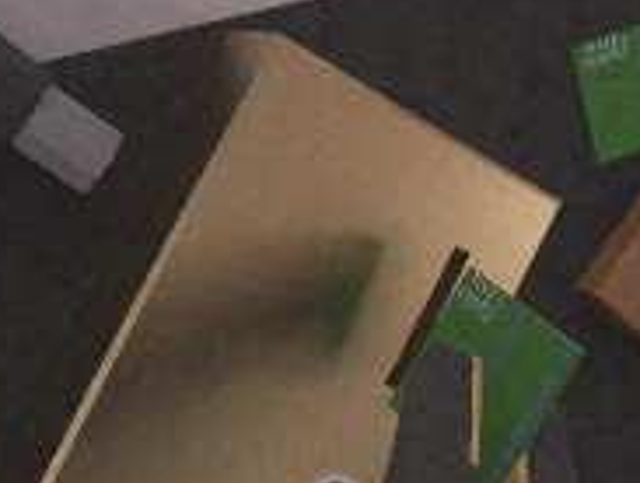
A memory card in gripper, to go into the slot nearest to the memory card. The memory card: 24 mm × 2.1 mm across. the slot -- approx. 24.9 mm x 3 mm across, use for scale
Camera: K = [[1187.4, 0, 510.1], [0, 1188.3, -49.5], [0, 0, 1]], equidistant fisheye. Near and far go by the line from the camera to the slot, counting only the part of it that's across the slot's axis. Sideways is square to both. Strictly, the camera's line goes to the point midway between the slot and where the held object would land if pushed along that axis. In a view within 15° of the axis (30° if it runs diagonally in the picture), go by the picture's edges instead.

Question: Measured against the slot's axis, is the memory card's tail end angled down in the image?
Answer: Yes
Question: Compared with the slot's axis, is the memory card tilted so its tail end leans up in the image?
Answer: No
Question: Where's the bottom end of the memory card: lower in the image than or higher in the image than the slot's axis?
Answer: Lower
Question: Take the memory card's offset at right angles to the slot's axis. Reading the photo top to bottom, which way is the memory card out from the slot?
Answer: Toward the bottom
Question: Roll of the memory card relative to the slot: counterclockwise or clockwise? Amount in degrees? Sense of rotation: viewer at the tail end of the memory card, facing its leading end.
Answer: 0 deg
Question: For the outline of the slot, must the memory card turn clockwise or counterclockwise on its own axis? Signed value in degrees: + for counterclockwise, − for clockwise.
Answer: 0
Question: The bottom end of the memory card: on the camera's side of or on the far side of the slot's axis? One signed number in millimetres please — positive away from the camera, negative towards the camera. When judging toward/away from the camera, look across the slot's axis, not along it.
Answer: -3.6
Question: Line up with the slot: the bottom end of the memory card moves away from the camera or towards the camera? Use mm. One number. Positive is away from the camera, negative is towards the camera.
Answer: 3.6
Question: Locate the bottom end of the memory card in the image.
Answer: [432, 337]
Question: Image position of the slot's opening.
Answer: [427, 319]
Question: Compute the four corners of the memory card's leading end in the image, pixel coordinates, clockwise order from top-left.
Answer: [468, 265], [479, 271], [397, 407], [386, 402]
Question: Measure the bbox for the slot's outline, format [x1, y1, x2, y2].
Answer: [383, 245, 470, 392]
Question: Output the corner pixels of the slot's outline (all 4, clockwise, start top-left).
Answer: [455, 245], [470, 253], [399, 392], [383, 385]
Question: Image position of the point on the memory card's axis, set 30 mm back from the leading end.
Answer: [524, 422]
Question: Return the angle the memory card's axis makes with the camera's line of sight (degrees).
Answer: 32 deg
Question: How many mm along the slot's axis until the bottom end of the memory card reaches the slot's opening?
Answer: 11.2 mm
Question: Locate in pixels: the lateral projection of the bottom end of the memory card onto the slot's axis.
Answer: [458, 336]
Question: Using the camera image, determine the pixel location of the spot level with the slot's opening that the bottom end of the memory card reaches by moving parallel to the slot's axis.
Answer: [403, 320]
